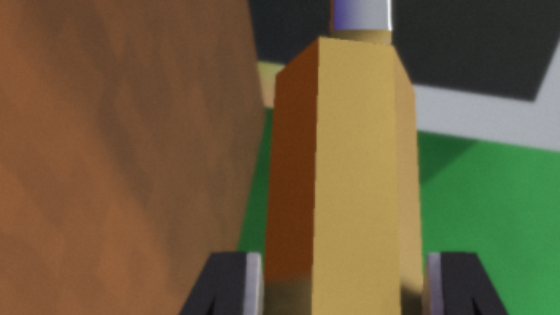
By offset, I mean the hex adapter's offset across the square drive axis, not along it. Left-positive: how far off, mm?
1.6 mm

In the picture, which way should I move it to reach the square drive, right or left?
right

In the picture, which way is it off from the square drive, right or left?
left

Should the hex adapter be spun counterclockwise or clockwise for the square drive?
Clockwise

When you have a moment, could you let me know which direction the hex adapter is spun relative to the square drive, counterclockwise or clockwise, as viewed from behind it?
Counterclockwise
